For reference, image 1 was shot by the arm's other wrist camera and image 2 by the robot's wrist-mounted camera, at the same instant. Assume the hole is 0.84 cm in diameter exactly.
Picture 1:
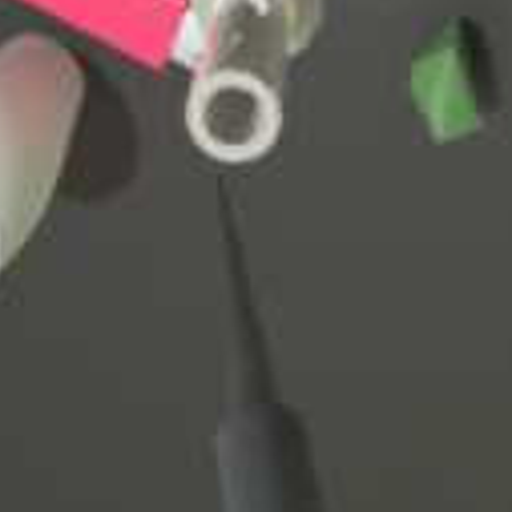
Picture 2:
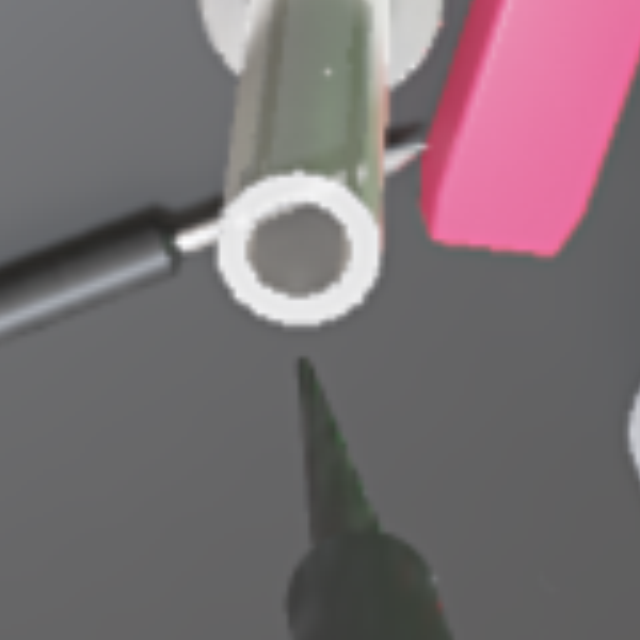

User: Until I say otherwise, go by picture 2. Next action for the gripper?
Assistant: Tilt the gripped dispenser's tail end 5° to the left and 10° away from the viewer, pivoting on its leading end. Move the gripped dispenser 1.1 mm to the left. Then guide it straight in.
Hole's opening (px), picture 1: x=233, y=116
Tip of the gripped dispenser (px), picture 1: x=218, y=177
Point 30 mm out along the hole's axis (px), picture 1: x=216, y=202
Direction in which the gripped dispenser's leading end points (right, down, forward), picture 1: [-0.14, -0.66, 0.74]
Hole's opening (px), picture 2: x=298, y=249
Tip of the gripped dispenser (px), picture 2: x=303, y=364
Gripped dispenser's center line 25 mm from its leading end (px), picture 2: x=328, y=464
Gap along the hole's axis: 19.7 mm
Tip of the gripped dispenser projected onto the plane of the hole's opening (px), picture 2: x=312, y=254
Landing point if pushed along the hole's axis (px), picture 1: x=229, y=123

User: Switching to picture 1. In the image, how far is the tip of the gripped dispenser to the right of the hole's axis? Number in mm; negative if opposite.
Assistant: -0.4
